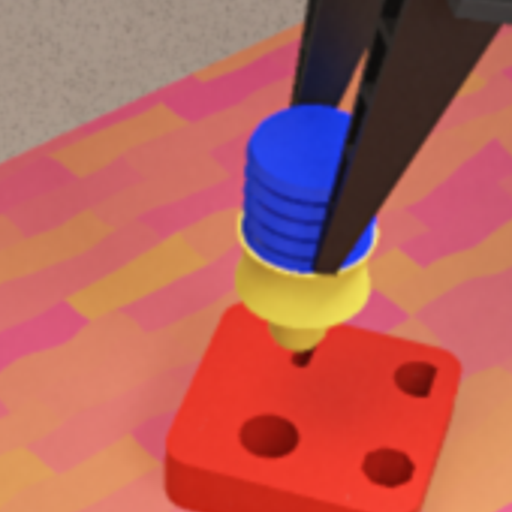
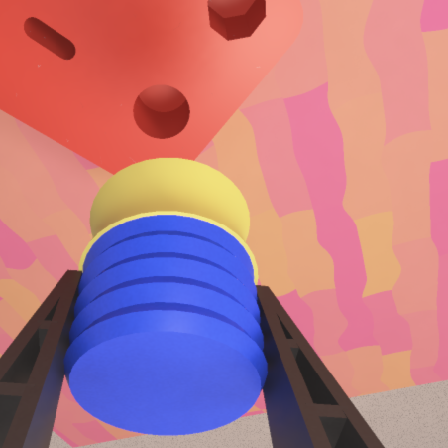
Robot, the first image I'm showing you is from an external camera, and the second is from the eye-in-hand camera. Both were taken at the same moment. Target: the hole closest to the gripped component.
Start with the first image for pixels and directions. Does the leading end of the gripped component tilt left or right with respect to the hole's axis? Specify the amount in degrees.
0 deg
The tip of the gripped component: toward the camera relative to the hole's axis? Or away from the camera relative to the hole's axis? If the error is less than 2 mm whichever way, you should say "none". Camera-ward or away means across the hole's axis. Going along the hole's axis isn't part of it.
toward
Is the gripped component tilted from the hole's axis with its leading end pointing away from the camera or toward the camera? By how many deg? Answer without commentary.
0 deg
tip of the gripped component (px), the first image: (296, 333)
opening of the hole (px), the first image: (269, 436)
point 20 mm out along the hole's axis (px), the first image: (272, 400)
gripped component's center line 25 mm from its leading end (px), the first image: (302, 281)
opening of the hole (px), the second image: (161, 112)
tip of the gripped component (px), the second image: (170, 180)
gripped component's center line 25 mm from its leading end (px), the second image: (169, 228)
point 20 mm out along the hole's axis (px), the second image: (160, 137)
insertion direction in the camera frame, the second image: [0.02, -0.72, 0.69]
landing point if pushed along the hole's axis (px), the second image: (173, 101)
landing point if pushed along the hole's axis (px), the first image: (285, 442)
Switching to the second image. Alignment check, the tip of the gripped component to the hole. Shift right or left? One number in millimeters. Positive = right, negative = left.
-5
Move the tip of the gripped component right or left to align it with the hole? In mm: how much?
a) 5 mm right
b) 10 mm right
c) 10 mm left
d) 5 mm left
d
